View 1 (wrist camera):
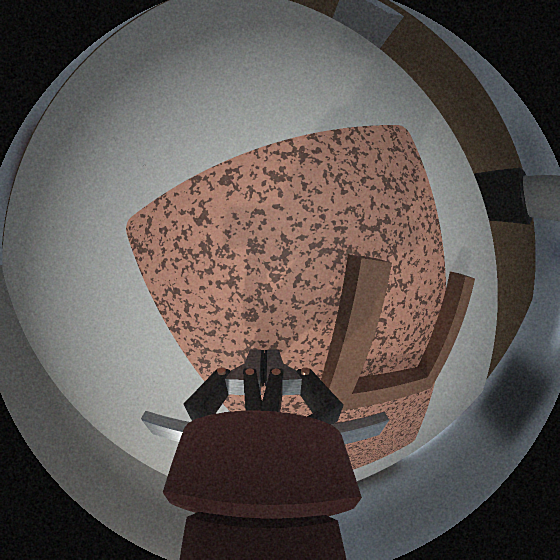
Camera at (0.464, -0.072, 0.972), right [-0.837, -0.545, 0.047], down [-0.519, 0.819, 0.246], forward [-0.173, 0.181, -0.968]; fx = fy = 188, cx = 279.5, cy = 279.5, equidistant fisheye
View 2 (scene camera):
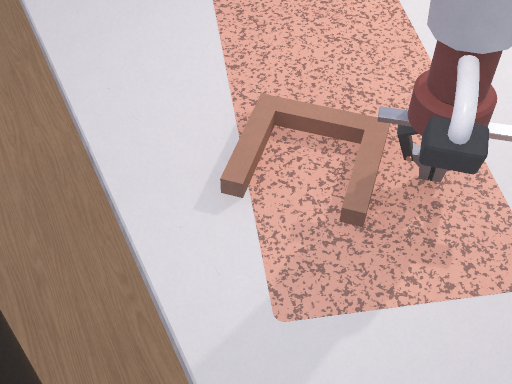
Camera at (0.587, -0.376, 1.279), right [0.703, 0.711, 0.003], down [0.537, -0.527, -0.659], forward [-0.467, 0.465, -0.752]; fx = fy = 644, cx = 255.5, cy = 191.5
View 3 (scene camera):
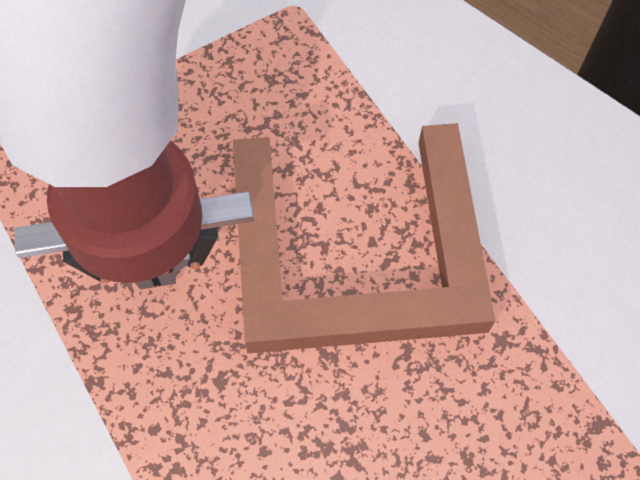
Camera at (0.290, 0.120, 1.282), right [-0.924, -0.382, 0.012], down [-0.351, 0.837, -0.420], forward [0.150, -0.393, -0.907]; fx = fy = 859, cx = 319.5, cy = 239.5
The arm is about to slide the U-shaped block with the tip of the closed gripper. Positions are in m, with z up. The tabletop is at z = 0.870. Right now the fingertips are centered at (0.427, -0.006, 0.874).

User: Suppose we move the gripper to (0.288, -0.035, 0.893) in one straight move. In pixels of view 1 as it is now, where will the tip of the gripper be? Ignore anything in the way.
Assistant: (417, 394)

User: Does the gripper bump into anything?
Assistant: Yes

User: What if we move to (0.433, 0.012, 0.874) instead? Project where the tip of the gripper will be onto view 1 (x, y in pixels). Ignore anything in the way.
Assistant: (242, 369)

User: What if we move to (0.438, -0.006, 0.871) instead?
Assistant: (249, 346)
